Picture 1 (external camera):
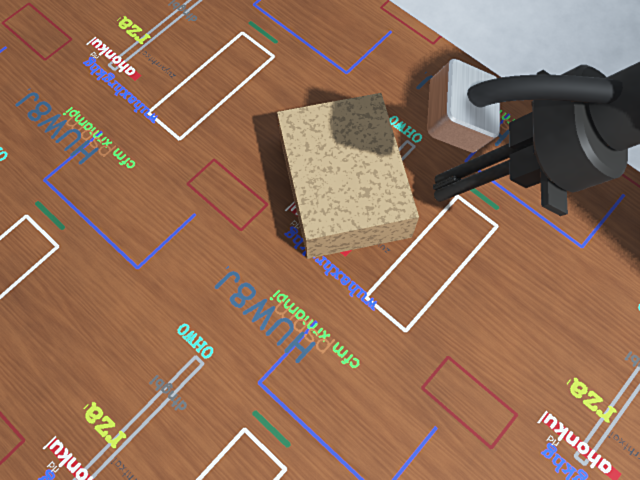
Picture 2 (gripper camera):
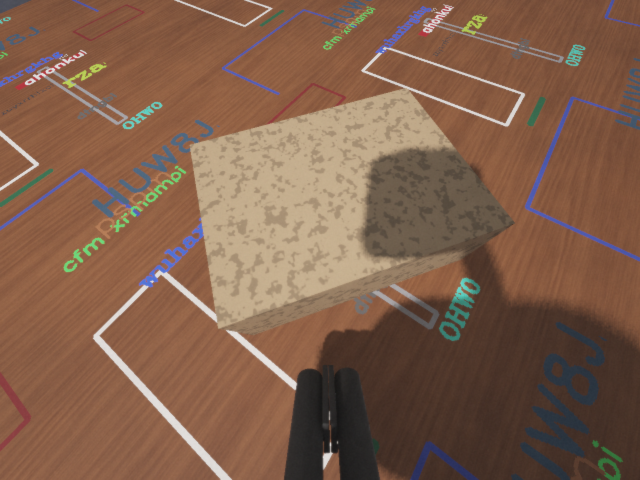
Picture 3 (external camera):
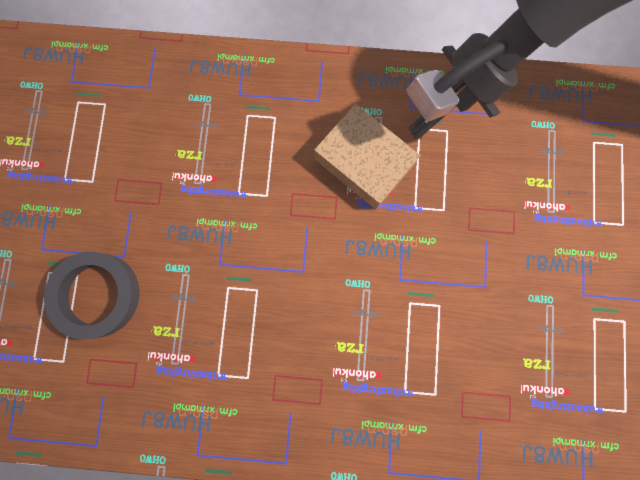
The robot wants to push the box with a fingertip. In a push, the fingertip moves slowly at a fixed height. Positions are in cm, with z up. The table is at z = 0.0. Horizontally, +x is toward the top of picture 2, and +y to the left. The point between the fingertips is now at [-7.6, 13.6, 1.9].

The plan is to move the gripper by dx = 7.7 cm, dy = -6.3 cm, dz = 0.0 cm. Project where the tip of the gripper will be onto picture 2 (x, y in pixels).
[455, 193]

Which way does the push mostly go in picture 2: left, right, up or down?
up

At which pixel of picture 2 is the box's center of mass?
[333, 205]

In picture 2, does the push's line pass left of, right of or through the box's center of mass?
Right of it

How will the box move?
It slides, and turns counterclockwise by about 25° (seen from above).
